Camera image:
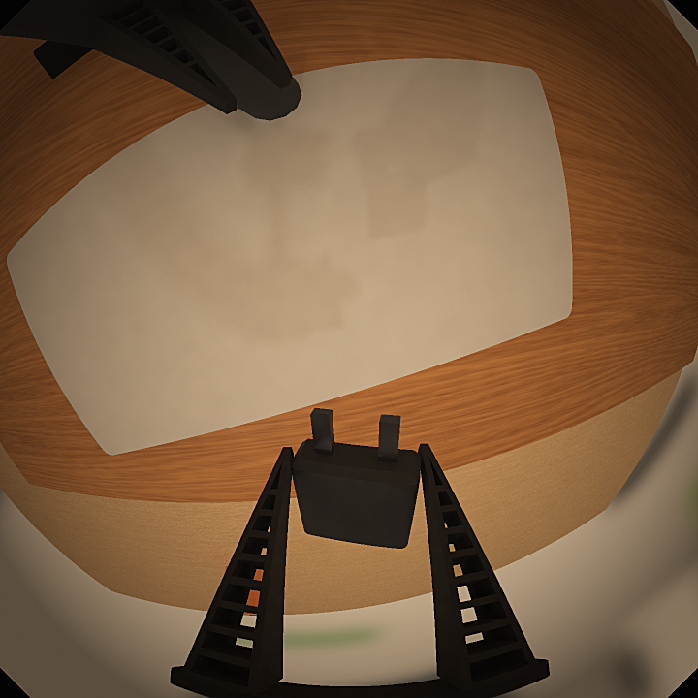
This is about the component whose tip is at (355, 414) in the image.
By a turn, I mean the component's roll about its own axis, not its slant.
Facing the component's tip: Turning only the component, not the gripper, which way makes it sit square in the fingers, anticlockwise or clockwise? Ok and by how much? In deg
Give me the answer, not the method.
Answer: anticlockwise, 13°
